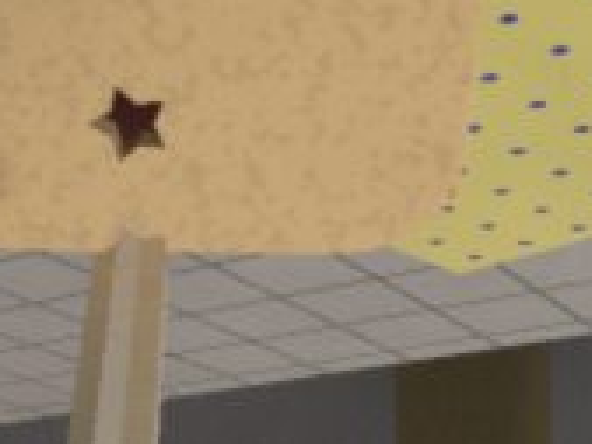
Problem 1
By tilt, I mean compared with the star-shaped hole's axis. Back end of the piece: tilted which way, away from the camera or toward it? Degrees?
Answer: Away from the camera, 2°

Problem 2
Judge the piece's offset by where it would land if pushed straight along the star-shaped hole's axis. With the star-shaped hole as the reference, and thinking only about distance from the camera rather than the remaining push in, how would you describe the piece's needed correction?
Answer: Further from the camera

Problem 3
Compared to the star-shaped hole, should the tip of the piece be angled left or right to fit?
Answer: Right.

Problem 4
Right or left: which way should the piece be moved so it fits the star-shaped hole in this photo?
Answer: left
